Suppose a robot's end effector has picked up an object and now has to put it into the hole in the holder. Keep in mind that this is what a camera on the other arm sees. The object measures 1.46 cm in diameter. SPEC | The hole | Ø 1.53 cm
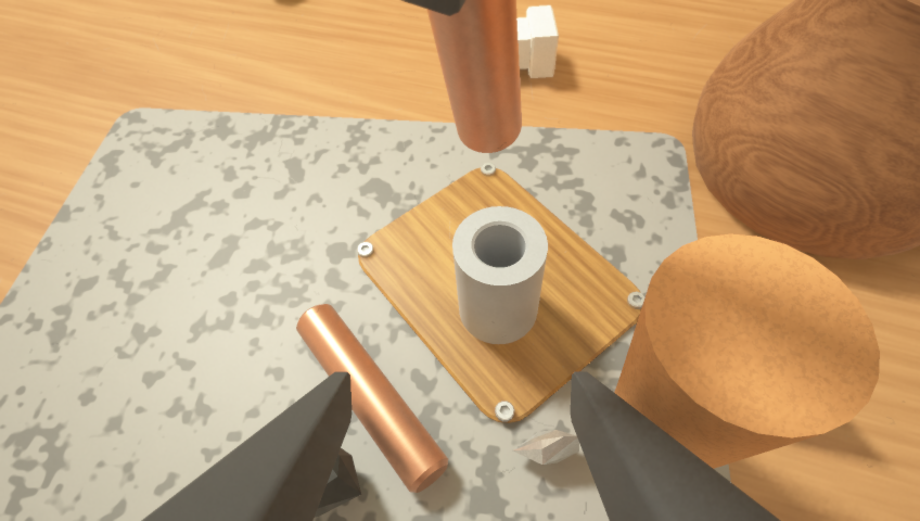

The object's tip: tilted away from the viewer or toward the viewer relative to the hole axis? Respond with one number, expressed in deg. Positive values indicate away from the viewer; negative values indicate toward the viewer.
12.5
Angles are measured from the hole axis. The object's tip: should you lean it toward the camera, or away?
toward
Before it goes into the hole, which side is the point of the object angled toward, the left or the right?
It's angled toward the right.
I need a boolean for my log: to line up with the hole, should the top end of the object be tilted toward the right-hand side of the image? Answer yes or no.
yes
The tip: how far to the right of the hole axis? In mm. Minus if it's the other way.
-3.0
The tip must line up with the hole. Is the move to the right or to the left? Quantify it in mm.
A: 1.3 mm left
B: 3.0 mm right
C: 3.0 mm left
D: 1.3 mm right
B
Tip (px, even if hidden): (489, 128)
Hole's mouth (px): (499, 244)
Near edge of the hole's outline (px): (499, 266)
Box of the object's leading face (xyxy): [463, 106, 515, 150]
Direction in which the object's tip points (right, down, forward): [0.13, 0.33, 0.93]
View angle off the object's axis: 33.6°
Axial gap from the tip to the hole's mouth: 45.4 mm
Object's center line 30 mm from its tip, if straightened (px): (489, 5)
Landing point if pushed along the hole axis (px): (489, 240)
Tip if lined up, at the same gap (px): (503, 131)
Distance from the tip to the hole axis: 3.2 mm
